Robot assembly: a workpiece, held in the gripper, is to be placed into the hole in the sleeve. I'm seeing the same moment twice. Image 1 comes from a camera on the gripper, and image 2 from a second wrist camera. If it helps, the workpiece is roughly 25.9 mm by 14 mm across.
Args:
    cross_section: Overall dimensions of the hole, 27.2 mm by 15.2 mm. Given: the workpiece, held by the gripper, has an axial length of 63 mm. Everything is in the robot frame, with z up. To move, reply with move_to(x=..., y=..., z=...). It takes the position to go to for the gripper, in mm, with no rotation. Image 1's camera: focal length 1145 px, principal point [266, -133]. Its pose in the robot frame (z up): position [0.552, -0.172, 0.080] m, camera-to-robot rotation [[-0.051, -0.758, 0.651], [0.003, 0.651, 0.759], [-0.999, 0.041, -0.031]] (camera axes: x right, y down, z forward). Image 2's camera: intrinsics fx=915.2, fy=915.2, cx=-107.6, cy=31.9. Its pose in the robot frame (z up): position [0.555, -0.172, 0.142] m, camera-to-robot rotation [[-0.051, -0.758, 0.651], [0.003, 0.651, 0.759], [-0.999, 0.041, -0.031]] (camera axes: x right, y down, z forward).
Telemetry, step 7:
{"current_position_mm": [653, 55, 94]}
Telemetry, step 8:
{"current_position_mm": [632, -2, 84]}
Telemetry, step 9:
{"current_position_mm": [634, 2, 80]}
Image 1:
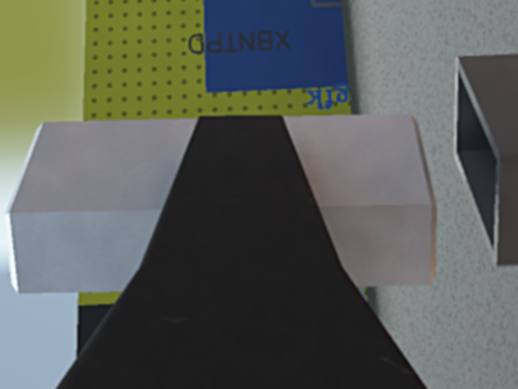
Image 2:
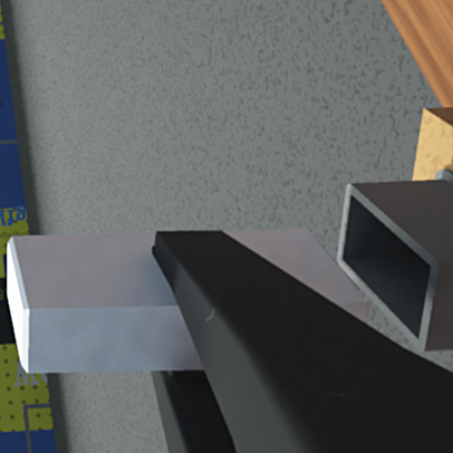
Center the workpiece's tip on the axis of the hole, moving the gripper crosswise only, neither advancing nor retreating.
move_to(x=637, y=-6, z=80)
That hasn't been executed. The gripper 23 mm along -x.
move_to(x=611, y=2, z=80)
